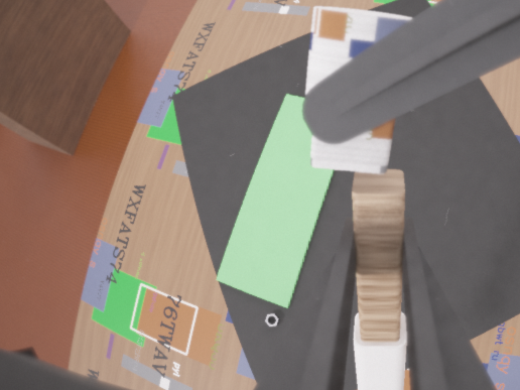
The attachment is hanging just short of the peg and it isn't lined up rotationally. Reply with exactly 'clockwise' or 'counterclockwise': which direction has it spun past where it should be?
counterclockwise

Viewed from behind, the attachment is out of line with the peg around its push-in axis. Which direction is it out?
Counterclockwise

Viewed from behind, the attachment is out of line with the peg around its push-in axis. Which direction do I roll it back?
Clockwise

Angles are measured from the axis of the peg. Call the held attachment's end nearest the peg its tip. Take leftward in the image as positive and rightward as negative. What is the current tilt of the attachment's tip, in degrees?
8°

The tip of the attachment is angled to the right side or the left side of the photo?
It is angled to the left side.

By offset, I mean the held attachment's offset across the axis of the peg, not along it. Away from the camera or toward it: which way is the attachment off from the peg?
toward

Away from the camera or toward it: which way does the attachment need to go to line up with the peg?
away

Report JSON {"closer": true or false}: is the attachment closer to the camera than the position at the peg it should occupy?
{"closer": true}

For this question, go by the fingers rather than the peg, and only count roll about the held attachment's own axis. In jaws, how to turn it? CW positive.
+21°

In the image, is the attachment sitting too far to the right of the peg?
No
